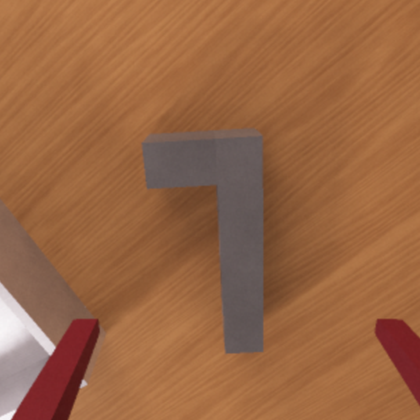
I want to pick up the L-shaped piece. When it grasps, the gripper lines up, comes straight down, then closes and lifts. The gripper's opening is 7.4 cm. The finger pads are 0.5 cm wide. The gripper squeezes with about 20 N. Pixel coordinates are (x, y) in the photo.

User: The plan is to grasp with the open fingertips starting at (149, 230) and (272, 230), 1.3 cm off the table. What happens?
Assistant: It's held firmly, and lifts cleanly.
